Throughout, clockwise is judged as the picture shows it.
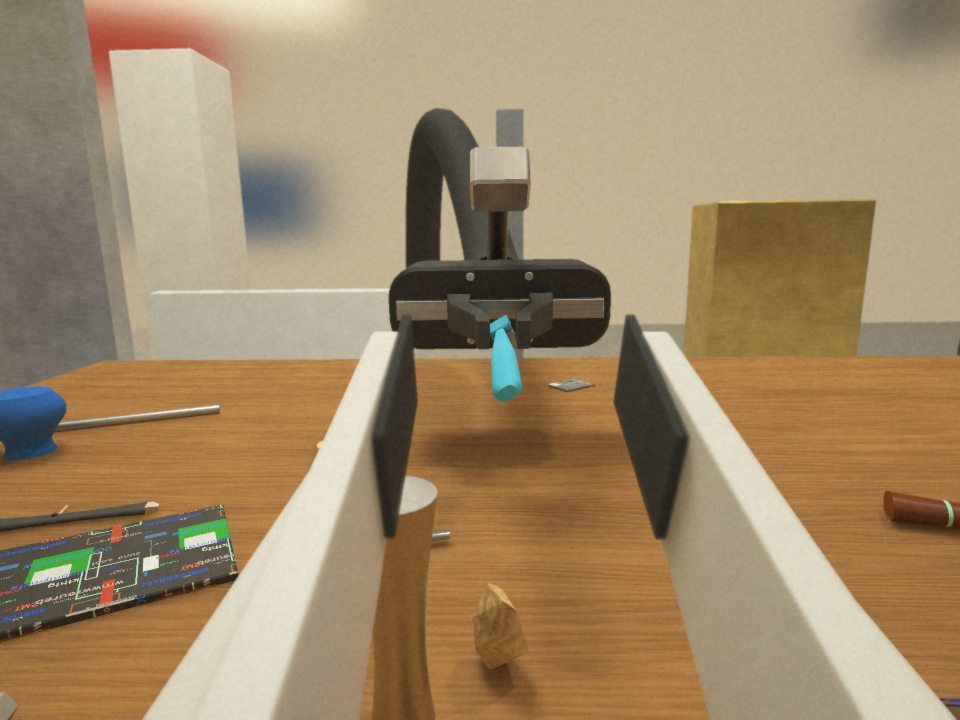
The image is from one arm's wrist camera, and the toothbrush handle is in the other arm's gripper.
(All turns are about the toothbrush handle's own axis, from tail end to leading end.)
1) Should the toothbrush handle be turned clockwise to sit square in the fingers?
yes
